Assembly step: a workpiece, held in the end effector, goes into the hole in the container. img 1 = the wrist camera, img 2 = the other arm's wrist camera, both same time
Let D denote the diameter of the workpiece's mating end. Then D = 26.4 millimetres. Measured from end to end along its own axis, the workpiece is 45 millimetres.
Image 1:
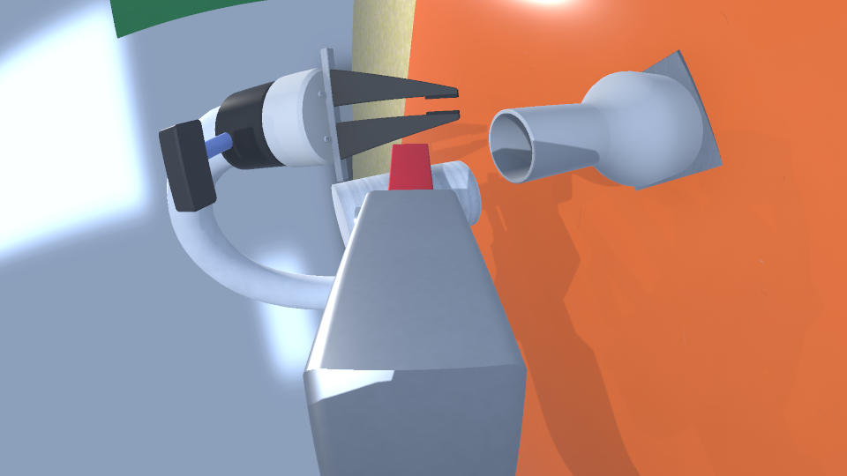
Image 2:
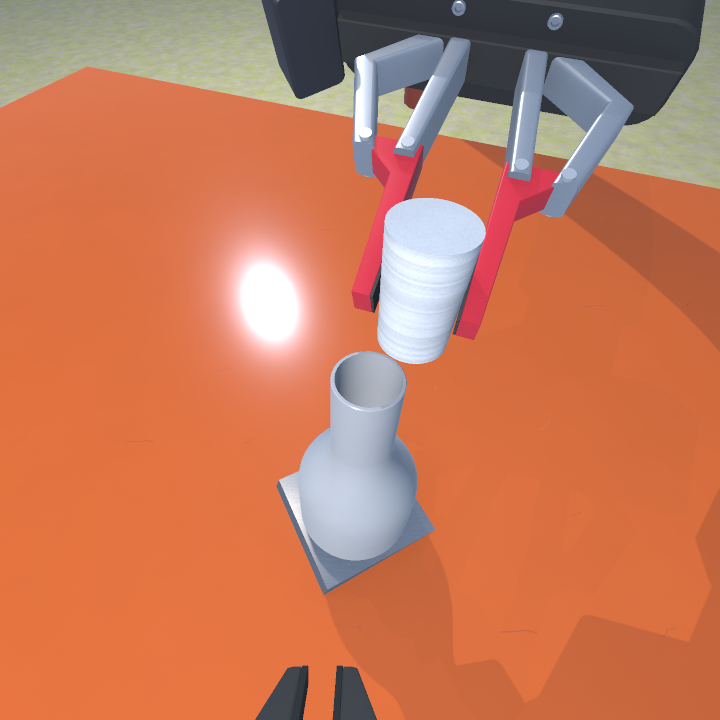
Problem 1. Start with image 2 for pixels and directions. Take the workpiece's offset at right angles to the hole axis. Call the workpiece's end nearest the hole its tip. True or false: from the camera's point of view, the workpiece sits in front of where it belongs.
False
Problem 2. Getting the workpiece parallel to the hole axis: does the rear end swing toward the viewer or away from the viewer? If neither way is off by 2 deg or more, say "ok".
ok
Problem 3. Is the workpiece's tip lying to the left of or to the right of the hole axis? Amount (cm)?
right, 1.3 cm
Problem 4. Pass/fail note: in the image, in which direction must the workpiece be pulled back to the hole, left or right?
Left
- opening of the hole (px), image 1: [509, 146]
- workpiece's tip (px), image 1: [463, 193]
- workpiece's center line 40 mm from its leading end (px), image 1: [358, 221]
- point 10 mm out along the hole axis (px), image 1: [488, 150]
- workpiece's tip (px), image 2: [411, 337]
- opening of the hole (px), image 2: [368, 379]
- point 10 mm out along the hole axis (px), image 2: [370, 362]
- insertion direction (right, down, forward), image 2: [-0.05, 0.65, 0.76]
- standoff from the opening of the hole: 2.3 cm
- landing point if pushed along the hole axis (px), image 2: [403, 377]
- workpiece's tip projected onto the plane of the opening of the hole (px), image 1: [513, 180]
